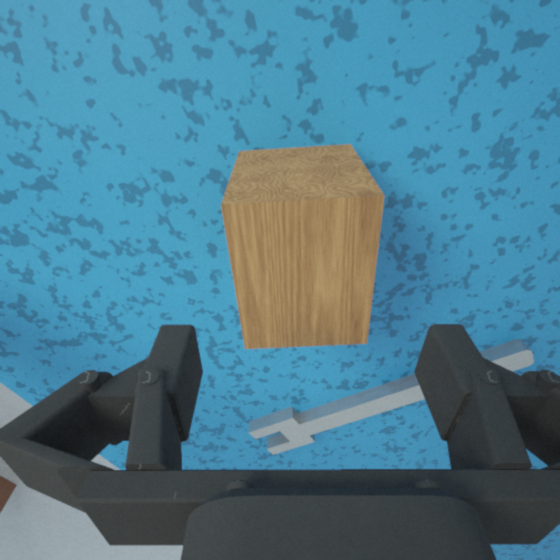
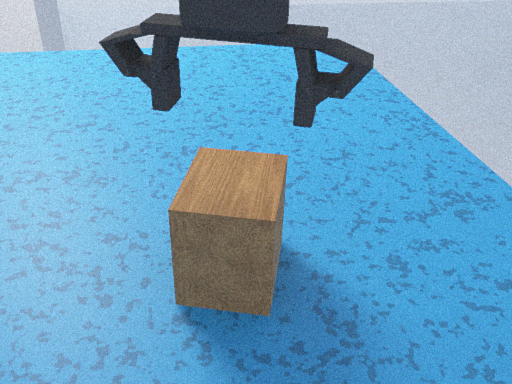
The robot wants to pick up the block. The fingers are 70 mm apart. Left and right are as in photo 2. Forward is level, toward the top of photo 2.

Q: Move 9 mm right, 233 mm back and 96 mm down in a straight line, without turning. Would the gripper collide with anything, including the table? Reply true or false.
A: false
